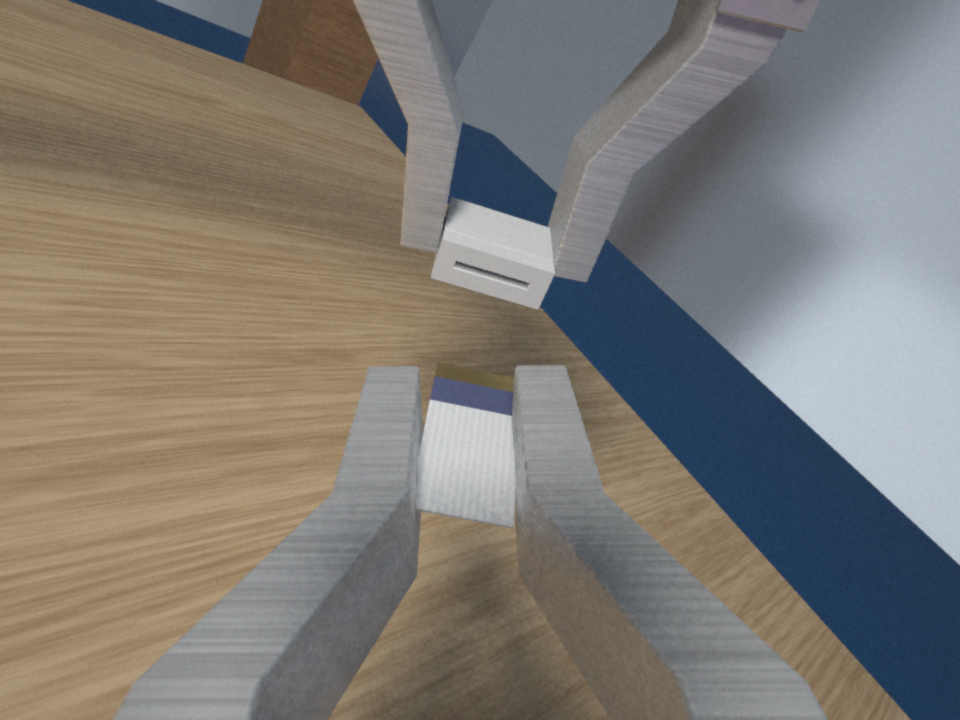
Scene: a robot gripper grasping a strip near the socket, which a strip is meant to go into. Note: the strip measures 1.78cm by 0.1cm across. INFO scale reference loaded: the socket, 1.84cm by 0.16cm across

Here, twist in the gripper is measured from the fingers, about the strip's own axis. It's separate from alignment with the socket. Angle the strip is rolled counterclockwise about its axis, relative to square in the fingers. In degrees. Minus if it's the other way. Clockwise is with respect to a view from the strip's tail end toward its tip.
-10
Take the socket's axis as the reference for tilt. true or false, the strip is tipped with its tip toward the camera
true
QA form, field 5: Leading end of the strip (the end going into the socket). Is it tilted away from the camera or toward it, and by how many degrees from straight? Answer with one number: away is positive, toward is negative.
-6°
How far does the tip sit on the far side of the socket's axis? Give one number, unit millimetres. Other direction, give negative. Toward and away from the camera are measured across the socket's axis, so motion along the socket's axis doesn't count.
+5
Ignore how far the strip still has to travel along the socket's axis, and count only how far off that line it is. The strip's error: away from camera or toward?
Away from the camera.
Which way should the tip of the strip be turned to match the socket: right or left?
Left
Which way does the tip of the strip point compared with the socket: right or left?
Right
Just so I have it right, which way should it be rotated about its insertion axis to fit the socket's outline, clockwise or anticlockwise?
Clockwise
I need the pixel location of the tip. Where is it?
(479, 372)
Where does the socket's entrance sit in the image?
(492, 275)
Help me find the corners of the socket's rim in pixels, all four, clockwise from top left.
(456, 261), (529, 283), (527, 289), (454, 267)
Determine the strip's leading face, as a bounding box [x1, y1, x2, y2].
[436, 362, 522, 382]
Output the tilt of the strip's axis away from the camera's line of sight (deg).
47
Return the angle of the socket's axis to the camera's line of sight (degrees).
31
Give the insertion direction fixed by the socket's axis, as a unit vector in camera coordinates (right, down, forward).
[0.07, -0.63, 0.77]
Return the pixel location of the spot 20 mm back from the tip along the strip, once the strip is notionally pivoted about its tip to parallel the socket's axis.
(474, 444)
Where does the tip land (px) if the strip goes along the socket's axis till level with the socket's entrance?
(485, 294)
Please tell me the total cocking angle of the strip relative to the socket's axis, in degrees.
7
